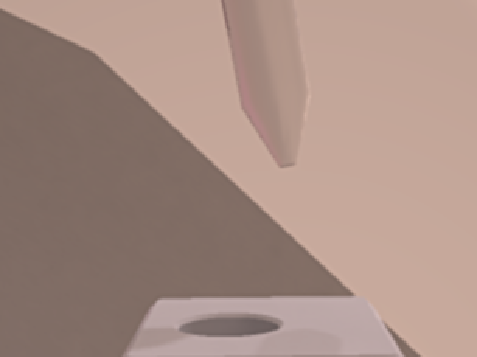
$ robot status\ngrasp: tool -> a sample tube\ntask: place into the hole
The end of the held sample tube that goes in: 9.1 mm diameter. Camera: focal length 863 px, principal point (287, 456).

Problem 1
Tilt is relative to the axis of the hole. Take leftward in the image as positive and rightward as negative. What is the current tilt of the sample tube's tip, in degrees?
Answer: -10°
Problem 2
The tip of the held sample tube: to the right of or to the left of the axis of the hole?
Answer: Right
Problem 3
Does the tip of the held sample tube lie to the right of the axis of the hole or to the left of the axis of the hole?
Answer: Right
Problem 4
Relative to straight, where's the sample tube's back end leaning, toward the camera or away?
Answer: It's leaning away from the camera.
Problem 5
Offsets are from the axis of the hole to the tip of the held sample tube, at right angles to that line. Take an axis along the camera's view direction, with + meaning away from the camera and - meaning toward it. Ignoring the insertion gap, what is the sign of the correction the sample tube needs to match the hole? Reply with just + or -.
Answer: -
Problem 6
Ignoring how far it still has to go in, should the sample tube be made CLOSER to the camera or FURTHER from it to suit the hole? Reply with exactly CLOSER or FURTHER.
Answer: CLOSER
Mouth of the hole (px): (228, 324)
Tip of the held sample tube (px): (287, 165)
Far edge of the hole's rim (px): (230, 313)
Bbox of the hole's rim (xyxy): [177, 313, 279, 336]
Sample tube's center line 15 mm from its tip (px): (265, 45)
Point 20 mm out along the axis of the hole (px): (224, 159)
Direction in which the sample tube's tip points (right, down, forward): [0.19, 0.96, 0.20]
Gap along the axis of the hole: 18.7 mm
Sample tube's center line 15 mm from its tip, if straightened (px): (287, 39)
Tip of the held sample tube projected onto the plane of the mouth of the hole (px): (288, 307)
